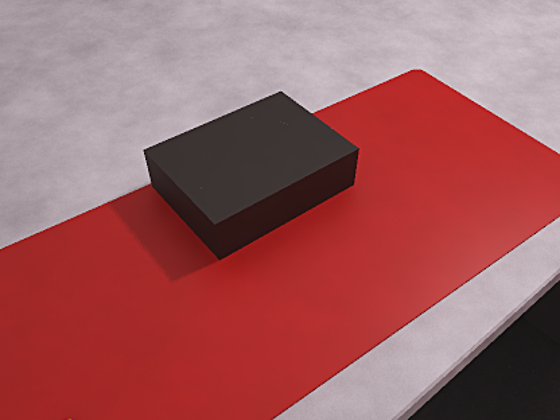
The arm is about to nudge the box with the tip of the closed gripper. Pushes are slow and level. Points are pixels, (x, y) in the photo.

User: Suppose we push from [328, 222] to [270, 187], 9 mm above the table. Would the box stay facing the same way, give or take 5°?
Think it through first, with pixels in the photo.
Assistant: In the photo, it goes mostly left.
The center of mass is at [253, 168]. Projected to the push's height, it's at [253, 177].
The push's line passes through the center of mass.
Pushing left, through the center of mass, slides it with almost no turn.
Answer: Yes.
